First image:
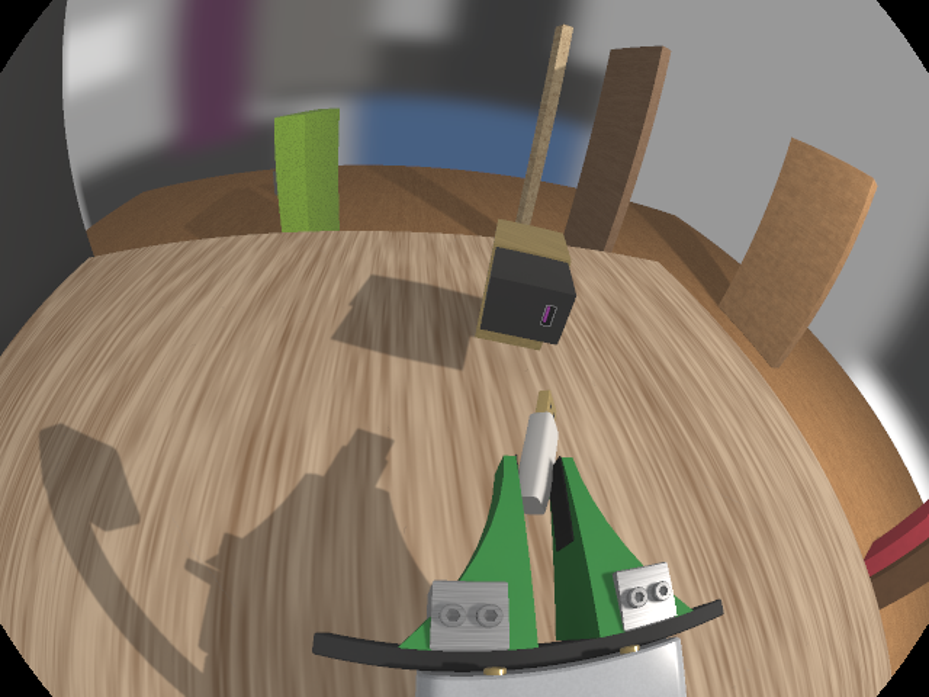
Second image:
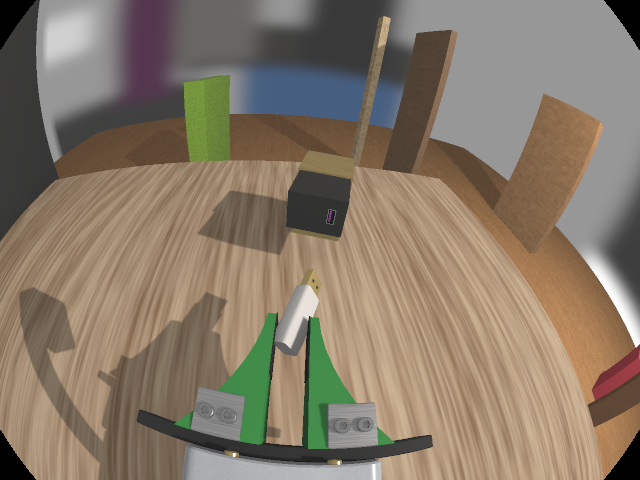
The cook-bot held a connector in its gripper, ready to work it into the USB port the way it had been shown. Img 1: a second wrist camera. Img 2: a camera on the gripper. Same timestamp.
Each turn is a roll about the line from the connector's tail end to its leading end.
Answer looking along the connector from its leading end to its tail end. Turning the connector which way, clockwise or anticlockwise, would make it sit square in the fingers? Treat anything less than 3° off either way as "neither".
anticlockwise

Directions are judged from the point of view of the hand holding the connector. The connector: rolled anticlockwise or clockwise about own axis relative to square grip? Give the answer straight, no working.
anticlockwise

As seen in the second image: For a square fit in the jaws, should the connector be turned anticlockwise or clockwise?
clockwise
